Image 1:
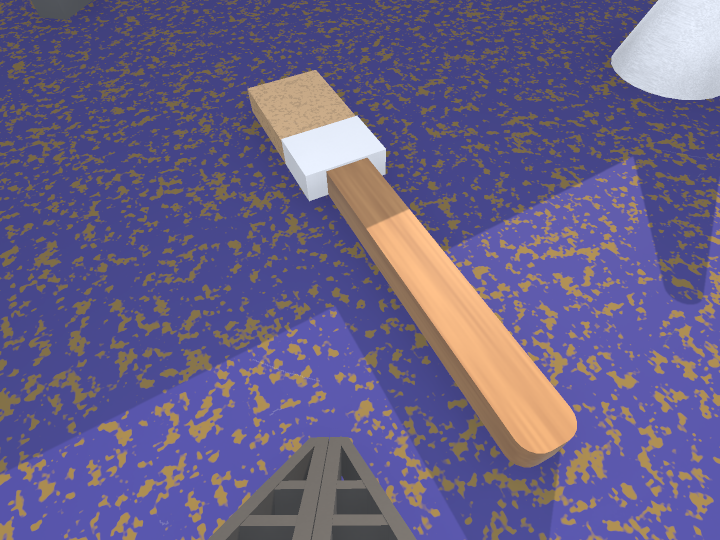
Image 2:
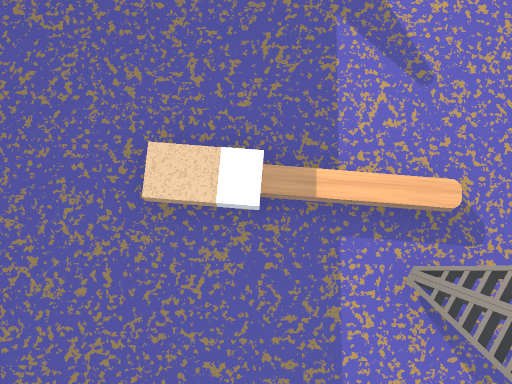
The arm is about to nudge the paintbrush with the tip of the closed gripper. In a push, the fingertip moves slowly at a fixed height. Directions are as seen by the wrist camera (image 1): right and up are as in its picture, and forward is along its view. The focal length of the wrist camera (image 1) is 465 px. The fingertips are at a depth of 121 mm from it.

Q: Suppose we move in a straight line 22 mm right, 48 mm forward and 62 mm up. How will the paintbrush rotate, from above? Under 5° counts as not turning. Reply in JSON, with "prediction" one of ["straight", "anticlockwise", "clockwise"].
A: {"prediction": "anticlockwise"}
